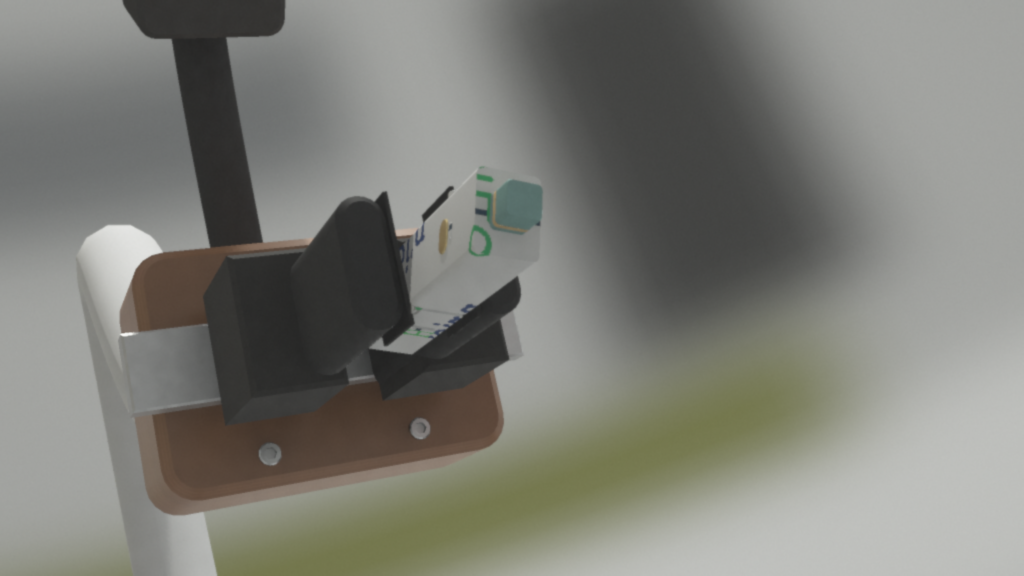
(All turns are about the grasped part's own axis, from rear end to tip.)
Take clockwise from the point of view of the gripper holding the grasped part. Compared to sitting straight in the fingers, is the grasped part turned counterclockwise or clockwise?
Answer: counterclockwise
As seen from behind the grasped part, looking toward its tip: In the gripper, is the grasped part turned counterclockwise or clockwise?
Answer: counterclockwise
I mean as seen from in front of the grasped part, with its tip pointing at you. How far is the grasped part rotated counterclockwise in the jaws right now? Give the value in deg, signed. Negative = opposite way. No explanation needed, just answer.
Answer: -16
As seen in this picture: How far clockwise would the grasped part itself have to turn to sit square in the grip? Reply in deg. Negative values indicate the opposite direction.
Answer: -16
